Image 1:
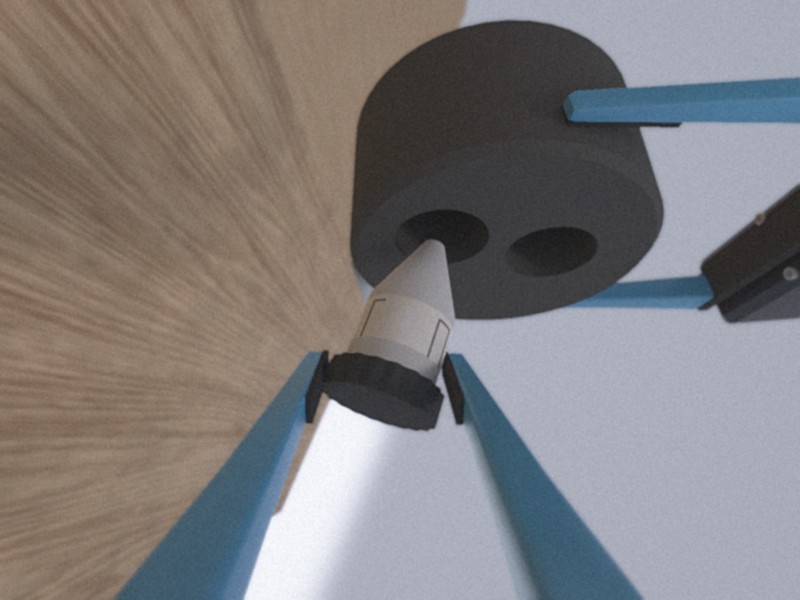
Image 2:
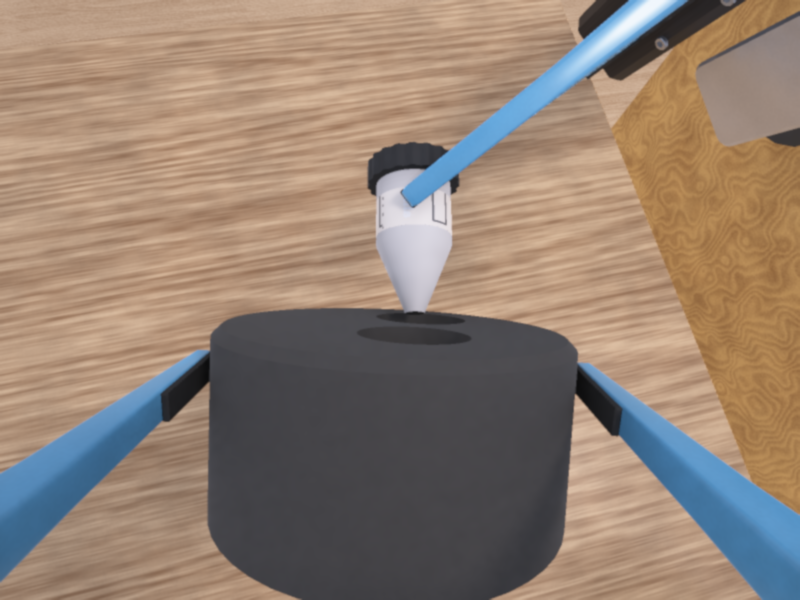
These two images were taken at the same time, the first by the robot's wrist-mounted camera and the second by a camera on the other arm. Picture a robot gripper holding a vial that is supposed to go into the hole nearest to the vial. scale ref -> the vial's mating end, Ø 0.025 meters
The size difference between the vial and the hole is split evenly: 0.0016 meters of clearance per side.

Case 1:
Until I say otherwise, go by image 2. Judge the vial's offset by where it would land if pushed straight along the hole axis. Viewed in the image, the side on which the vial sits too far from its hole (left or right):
Left
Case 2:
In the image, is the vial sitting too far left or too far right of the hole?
Left
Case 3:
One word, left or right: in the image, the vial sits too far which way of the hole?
left
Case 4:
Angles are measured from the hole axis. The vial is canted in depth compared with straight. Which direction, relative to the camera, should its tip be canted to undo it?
Away from the camera
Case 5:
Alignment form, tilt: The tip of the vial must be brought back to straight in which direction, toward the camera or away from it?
The tip must be brought back 18° away from the camera.
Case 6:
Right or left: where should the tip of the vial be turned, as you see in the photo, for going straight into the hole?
left
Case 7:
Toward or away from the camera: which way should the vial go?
Toward the camera
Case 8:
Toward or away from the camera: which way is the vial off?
Away from the camera
